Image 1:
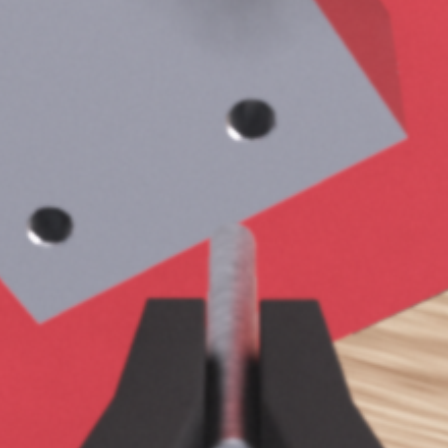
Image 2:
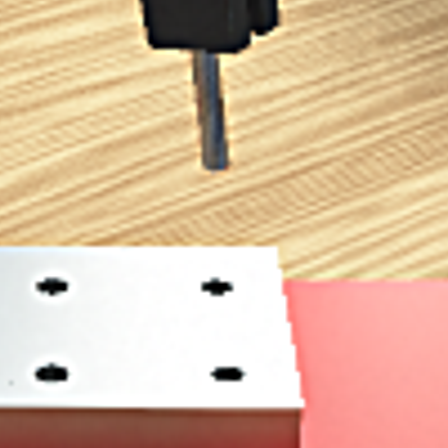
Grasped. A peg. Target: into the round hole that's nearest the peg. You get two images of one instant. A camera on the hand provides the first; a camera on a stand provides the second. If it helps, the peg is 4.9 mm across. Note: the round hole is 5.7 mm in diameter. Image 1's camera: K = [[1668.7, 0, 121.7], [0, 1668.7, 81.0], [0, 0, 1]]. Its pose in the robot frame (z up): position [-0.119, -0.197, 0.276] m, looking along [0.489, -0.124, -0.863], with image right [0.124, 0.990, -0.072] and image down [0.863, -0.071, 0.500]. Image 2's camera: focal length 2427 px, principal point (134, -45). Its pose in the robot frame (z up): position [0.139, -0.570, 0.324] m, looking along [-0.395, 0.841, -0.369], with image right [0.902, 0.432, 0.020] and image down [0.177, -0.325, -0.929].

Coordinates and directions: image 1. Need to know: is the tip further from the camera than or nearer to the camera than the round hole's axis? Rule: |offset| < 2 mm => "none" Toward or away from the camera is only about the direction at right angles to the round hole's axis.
none
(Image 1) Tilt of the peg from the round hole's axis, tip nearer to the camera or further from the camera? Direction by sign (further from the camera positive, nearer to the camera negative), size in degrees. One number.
9.4
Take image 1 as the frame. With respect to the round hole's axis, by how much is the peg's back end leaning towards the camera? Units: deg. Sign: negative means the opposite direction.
9.4
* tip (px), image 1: (232, 242)
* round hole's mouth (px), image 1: (251, 120)
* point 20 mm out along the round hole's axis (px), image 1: (250, 213)
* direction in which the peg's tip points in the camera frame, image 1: [0.06, -0.35, 0.93]
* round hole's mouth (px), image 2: (217, 286)
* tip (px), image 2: (216, 166)
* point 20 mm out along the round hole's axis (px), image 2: (220, 189)
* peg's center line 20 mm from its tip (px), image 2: (205, 62)
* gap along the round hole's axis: 25.5 mm
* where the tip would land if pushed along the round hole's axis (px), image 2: (212, 291)
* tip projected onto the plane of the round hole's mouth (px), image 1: (235, 120)
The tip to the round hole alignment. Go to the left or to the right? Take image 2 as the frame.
right
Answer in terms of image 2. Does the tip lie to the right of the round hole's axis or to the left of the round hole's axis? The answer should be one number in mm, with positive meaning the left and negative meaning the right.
0.9
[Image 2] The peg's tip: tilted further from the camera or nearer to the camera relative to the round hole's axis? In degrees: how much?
nearer, 5.2 degrees
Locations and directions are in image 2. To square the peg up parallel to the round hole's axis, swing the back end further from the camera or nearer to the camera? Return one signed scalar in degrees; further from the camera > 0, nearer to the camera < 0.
-5.2
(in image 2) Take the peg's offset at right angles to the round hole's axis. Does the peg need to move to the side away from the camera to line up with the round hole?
Yes
